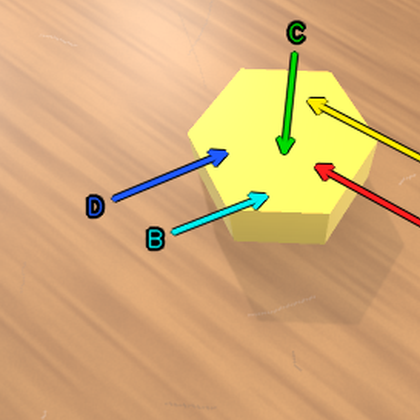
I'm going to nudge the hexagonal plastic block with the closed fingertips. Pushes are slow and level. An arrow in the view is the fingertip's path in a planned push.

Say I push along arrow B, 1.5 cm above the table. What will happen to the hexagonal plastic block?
It slides, and turns counterclockwise by about 15° (seen from above).

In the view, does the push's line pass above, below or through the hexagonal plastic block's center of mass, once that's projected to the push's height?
Below it

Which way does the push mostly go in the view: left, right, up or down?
right
